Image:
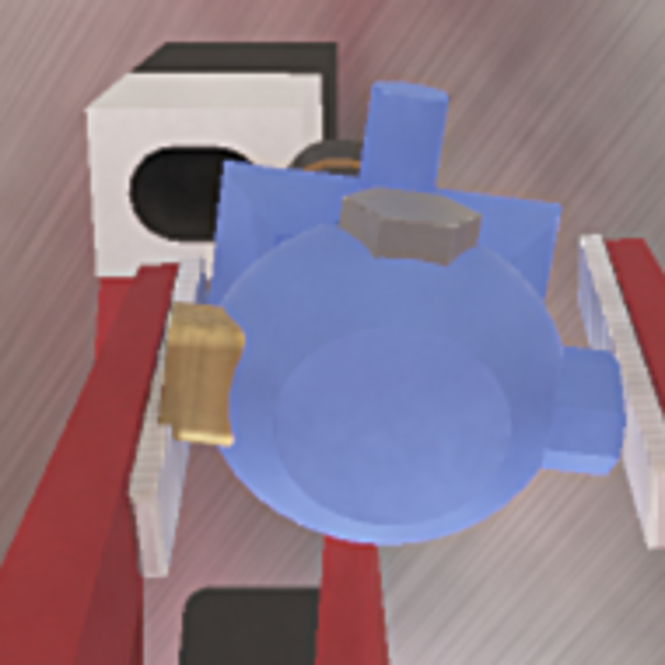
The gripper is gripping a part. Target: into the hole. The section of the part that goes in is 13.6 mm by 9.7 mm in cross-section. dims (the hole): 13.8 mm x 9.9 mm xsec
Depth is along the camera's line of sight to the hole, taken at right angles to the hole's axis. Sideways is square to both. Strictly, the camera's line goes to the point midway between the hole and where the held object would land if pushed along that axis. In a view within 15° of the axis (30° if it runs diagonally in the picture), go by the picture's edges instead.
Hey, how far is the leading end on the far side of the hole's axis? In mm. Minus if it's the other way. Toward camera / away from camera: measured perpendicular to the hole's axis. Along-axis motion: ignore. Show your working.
Leading end at (352, 182), hole at (197, 194)
Gap along the axis ≈ 1.3 mm
Pushed straight in, it lands at (353, 179)
Its miss has a component of 82.0 px to the near side
Scale that way ≈ 9.76 px/mm
Offset = 82.0 / 9.76 = 8.4 mm
So: -8.4
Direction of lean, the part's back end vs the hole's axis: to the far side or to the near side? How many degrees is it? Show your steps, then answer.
Leading end at (352, 182)
50 mm back along its center line: (381, 360)
If it were straight, that would be at (299, 364)
The difference has a component of 37.1 px to the near side
At about 14.07 px/mm, that's 37.1 / 14.07 = 2.6 mm
Its back end leans asin(2.6 / 50) = 3° that way, so its leading end points to the far side
So: near side, 3°
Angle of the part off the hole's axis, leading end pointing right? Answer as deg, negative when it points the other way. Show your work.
Leading end at (352, 182)
50 mm back along its center line: (381, 360)
If it were straight, that would be at (299, 364)
The difference has a component of 72.3 px right
At about 14.93 px/mm, that's 72.3 / 14.93 = 4.8 mm
Its back end leans asin(4.8 / 50) = 6° that way, so its leading end points left
So: -6
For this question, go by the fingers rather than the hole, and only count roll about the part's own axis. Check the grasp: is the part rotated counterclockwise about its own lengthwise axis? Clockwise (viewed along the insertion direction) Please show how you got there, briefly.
Across its leading end, its midline runs from (301, 176) to (403, 189)
Square in the fingers, that would run from (301, 186) to (403, 179)
So it's rolled about 11° clockwise
So: no
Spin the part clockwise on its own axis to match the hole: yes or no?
no
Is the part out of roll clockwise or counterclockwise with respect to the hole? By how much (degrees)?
clockwise, 9°
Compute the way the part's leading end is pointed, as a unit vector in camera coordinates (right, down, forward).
[-0.07, -0.30, 0.95]
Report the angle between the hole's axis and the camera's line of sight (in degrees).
17°
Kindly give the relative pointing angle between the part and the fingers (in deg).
9°
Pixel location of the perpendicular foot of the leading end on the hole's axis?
(195, 197)
